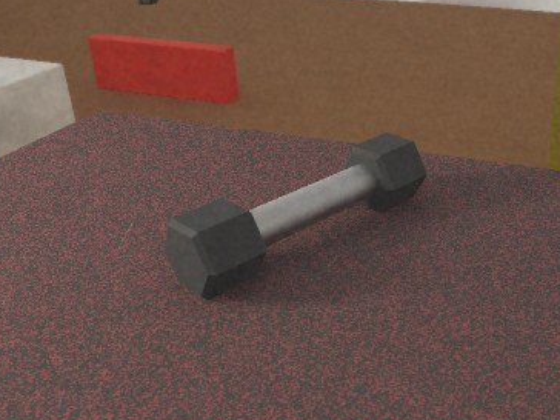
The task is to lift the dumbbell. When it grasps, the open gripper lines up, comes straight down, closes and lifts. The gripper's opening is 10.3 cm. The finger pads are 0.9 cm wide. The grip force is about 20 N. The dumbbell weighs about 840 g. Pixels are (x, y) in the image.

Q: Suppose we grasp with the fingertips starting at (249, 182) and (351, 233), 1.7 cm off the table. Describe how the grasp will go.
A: It's held firmly, and lifts cleanly.
